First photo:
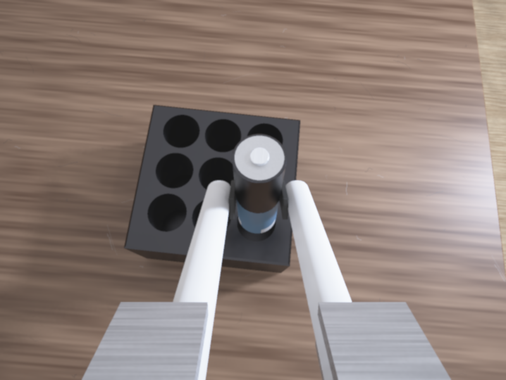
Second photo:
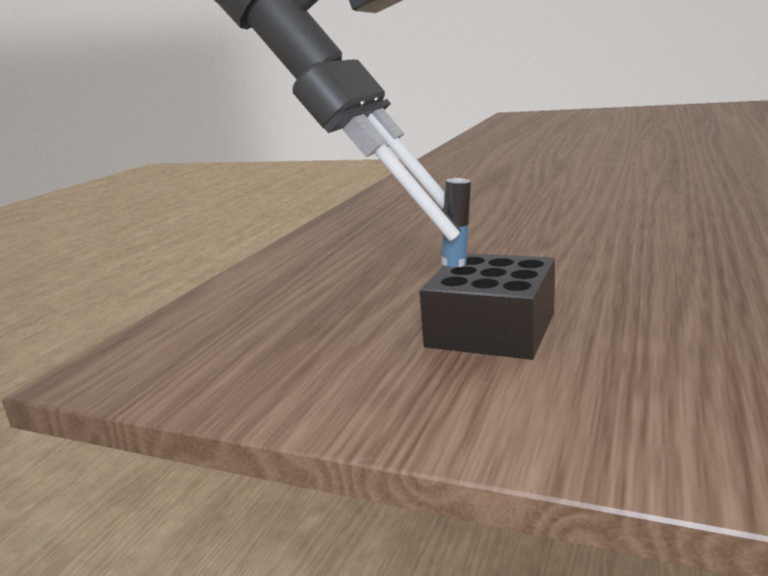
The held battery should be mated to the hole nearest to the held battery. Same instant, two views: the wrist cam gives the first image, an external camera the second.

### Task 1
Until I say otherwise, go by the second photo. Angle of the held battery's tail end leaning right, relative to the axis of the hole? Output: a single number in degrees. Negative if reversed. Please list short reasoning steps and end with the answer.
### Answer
Leading end at [453, 263]
50 mm back along its center line: [456, 205]
If it were straight, that would be at [450, 205]
The difference has a component of 6.0 px right
At about 1.24 px/mm, that's 6.0 / 1.24 = 4.8 mm
Its tail end leans asin(4.8 / 50) = 6° that way, so its leading end points left
Answer: 6
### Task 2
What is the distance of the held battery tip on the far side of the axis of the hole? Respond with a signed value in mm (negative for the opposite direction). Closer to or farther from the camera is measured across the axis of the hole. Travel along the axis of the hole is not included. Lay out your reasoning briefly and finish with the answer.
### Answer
Leading end at [453, 263], hole at [454, 281]
Gap along the axis ≈ 16.3 mm
Pushed straight in, it lands at [454, 281]
Its miss has a component of 0.0 px to the near side
Scale that way ≈ 0.42 px/mm
Offset = 0.0 / 0.42 = 0.0 mm
Answer: 0.0
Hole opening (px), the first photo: [256, 221]
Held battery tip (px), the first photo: [257, 215]
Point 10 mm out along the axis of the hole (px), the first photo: [256, 218]
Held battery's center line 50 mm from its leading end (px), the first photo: [258, 178]
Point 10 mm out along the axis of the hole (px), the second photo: [453, 270]
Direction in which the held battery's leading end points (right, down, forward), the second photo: [-0.01, 0.93, 0.37]
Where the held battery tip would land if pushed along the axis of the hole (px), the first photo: [256, 221]
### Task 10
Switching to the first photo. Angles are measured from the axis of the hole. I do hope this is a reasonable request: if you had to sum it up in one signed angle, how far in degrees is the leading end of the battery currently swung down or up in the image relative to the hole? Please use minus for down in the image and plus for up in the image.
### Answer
-5°
